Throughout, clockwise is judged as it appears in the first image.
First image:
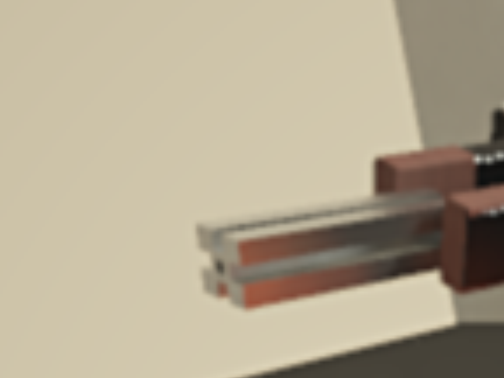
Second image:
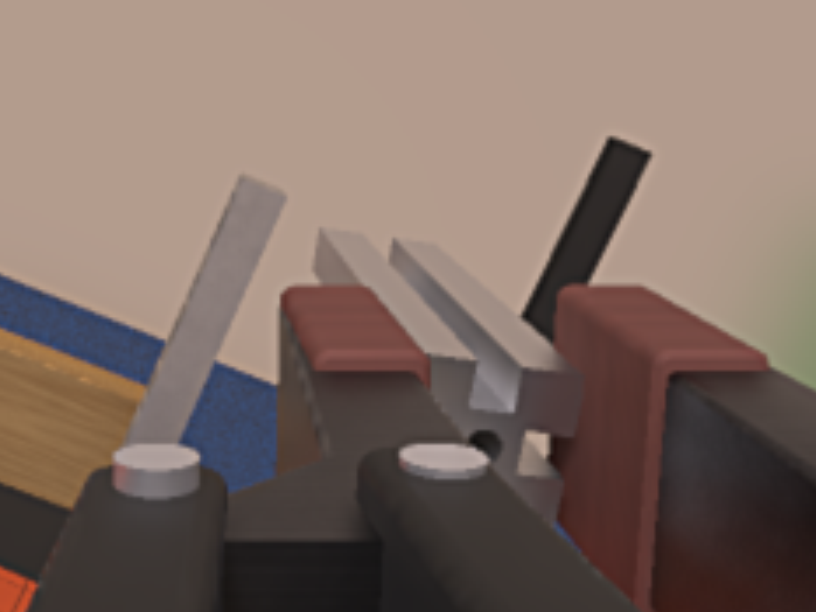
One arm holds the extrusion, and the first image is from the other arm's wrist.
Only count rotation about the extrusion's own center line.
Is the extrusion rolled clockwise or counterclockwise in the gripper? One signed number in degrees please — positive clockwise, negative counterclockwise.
-8
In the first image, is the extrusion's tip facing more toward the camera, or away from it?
toward
